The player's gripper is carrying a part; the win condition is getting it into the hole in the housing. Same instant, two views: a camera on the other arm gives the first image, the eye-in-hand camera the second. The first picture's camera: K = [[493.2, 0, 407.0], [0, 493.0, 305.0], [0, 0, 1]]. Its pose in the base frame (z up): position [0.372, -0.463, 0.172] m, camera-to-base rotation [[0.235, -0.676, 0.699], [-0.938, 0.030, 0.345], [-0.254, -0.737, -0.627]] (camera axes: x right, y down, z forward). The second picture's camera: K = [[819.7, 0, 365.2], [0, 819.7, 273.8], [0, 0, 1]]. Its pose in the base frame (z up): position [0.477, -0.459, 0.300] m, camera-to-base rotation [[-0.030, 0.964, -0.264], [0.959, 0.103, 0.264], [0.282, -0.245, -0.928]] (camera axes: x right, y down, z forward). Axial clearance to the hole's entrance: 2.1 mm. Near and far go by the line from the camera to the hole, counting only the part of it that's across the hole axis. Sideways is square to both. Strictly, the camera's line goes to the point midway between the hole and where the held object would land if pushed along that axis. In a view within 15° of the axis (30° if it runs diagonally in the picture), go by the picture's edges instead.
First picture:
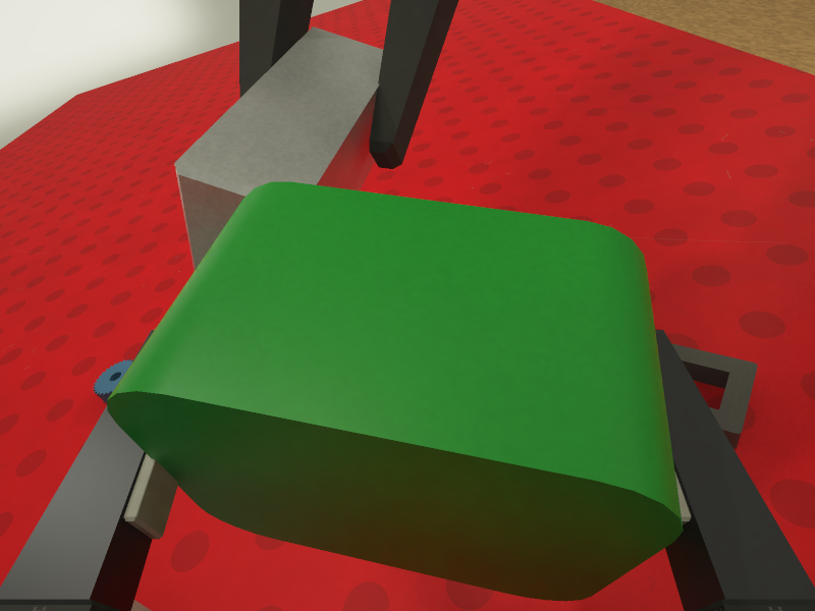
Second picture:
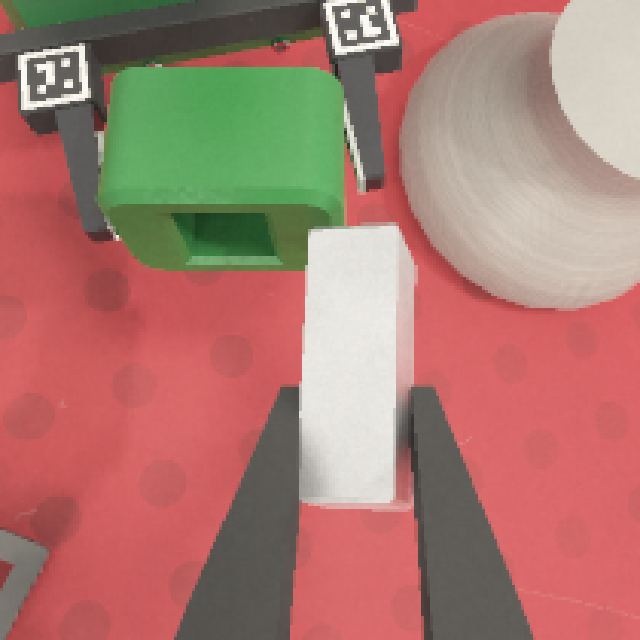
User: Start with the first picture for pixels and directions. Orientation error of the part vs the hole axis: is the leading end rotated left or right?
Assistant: left

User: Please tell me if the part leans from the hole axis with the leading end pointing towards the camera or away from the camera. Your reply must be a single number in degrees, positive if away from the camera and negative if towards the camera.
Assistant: -2

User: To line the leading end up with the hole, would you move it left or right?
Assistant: right

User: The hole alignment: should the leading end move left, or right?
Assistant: right

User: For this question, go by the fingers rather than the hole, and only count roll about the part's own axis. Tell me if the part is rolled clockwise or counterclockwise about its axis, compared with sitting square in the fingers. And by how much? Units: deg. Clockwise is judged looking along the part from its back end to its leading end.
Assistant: counterclockwise, 12°

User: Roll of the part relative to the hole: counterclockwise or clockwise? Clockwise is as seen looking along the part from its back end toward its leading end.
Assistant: counterclockwise

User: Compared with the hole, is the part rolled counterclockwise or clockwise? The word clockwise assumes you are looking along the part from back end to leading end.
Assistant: counterclockwise
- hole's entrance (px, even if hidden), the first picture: [436, 306]
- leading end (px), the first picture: [240, 249]
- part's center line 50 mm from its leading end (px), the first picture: [344, 101]
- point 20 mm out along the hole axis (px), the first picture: [455, 219]
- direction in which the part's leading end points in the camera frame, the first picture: [-0.23, 0.72, -0.65]
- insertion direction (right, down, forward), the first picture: [-0.21, 0.75, -0.63]
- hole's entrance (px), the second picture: [225, 241]
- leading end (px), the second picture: [364, 244]
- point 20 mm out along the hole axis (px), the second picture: [219, 328]
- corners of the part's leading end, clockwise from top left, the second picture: [314, 227], [394, 222], [410, 259], [339, 262]
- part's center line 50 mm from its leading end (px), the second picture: [358, 483]
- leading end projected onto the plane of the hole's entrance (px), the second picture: [364, 235]
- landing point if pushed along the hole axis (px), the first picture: [234, 259]

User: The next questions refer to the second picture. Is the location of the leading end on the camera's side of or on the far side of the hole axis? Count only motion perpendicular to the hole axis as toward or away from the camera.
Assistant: camera's side

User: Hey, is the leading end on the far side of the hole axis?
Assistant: no
